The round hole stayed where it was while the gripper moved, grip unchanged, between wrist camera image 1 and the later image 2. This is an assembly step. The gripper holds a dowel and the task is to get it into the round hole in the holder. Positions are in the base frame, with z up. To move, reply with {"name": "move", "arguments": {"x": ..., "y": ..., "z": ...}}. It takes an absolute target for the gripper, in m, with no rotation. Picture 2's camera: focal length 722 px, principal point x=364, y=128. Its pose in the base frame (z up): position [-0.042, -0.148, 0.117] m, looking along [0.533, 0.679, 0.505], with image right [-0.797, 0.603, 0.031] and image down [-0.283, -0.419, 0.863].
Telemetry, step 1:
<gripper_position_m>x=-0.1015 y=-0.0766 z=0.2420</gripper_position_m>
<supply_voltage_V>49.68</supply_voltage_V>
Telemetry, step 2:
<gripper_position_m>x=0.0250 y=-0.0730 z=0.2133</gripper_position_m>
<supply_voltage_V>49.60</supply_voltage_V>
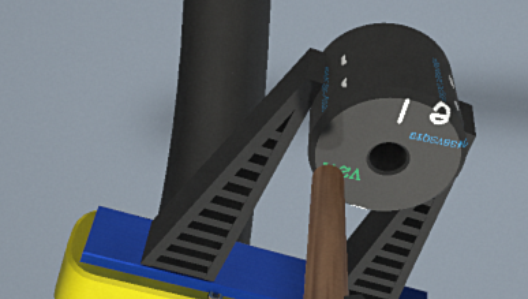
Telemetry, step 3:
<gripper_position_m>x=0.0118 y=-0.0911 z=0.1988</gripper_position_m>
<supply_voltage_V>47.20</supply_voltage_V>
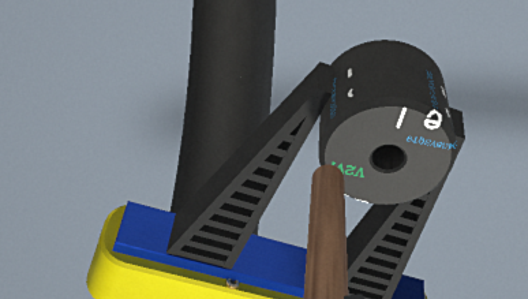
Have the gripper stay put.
{"name": "move", "arguments": {"x": 0.0118, "y": -0.0911, "z": 0.1988}}
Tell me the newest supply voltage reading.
47.20 V
